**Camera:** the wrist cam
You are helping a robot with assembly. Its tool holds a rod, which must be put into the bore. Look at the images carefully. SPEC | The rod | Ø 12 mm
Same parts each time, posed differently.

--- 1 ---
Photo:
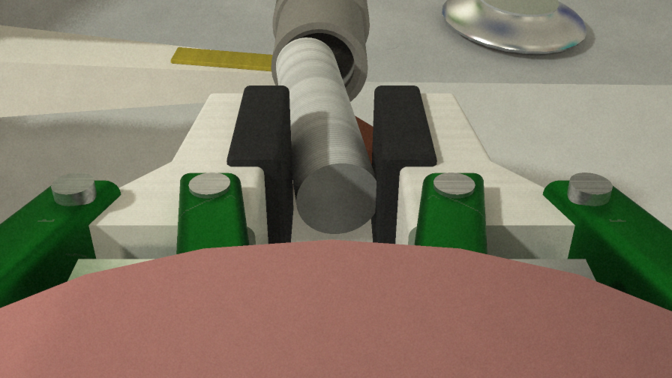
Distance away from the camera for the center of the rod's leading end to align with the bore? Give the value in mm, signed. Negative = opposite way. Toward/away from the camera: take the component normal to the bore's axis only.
1.4

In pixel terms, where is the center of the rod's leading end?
(306, 66)

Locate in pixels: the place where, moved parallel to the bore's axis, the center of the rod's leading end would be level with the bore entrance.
(306, 61)

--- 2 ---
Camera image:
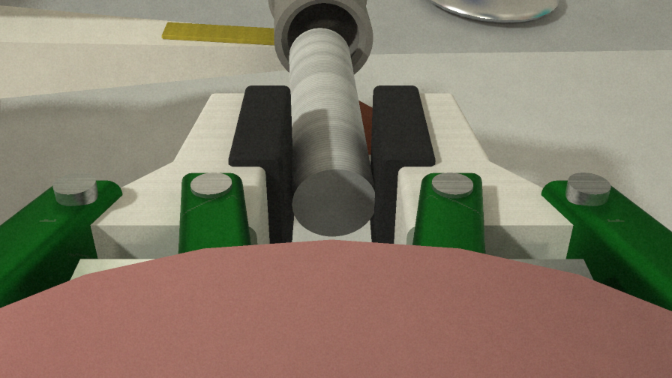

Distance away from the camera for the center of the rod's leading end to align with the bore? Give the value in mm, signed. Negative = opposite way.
-2.5

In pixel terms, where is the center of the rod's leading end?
(319, 56)

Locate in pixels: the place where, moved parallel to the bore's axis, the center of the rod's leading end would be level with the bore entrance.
(319, 52)
